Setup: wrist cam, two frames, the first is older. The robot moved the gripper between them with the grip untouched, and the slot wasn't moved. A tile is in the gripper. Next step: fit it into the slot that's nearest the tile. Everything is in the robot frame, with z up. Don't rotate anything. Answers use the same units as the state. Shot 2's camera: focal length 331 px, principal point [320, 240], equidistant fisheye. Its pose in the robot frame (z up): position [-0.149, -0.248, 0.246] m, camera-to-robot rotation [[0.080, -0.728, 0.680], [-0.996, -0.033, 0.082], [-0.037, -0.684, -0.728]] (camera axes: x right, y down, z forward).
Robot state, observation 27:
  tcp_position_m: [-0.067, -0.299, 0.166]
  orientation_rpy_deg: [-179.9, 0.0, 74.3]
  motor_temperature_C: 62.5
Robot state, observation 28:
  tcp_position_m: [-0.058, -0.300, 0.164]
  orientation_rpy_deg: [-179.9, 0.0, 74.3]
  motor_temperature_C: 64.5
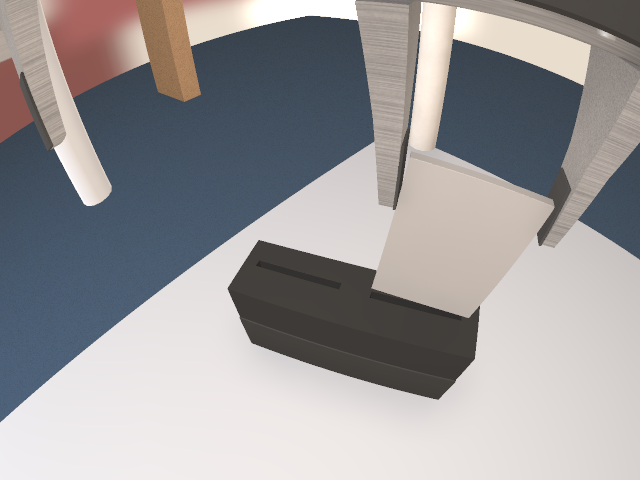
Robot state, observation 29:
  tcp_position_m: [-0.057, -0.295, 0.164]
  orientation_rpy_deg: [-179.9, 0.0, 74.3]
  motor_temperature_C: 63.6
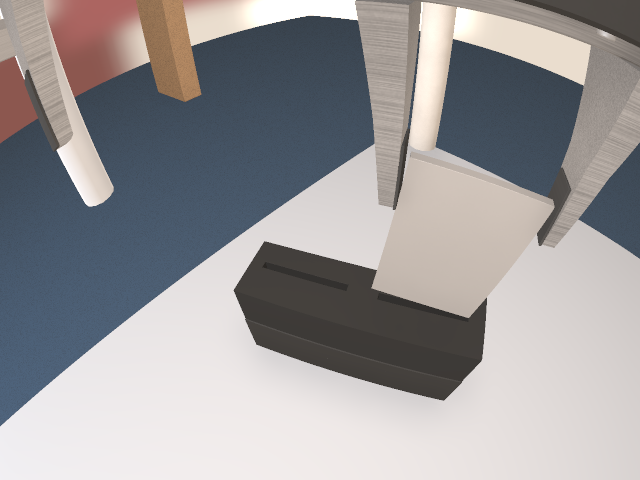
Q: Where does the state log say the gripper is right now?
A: [-0.057, -0.295, 0.164]
